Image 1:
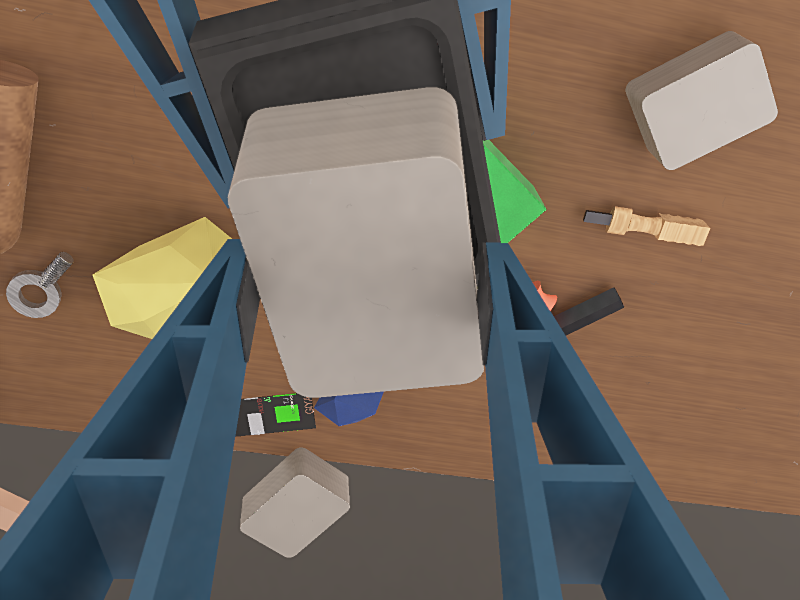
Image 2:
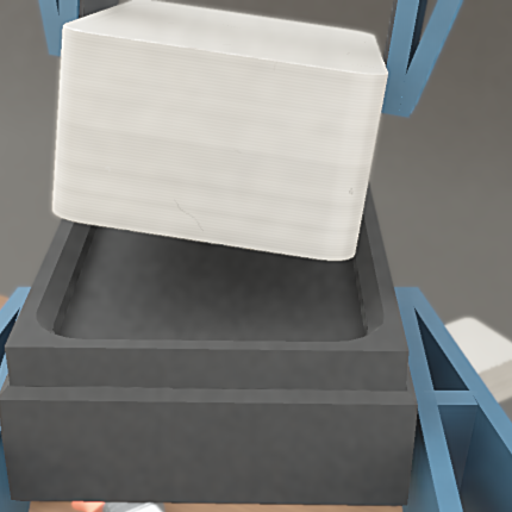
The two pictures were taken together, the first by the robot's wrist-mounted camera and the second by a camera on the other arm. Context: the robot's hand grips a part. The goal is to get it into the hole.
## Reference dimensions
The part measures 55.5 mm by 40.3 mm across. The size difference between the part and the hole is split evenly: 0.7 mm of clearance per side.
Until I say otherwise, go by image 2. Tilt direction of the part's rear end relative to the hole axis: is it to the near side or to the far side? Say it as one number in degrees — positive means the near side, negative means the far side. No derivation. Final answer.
-7
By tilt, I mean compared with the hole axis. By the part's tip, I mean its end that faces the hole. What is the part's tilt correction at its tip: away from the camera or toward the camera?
The tip needs 7° away from the camera.
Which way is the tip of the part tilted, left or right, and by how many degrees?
Left, 8 degrees
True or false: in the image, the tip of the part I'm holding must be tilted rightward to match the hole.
True
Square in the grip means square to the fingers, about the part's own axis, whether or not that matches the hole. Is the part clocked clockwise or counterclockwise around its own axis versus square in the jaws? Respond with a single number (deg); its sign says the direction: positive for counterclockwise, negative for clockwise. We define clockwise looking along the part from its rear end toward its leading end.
9
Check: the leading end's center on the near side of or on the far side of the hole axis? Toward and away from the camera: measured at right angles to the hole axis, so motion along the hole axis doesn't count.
Far side
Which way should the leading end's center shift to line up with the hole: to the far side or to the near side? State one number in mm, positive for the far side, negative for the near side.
-5.6
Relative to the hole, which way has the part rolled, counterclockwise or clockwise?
Clockwise
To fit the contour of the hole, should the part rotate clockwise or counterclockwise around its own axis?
Counterclockwise
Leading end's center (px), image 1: [370, 217]
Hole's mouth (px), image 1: [364, 180]
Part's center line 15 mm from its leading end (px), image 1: [368, 263]
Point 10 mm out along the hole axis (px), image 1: [367, 202]
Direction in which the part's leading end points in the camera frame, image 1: [0.00, -0.67, 0.74]
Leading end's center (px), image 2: [221, 190]
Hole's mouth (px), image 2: [217, 240]
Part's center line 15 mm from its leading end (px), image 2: [234, 90]
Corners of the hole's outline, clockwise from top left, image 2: [105, 172], [344, 175], [372, 334], [44, 330]
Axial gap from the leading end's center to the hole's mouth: 5.9 mm
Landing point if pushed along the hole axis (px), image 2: [221, 225]
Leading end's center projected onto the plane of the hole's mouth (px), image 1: [368, 204]
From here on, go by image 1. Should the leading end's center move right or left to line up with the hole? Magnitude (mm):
0.2 mm left
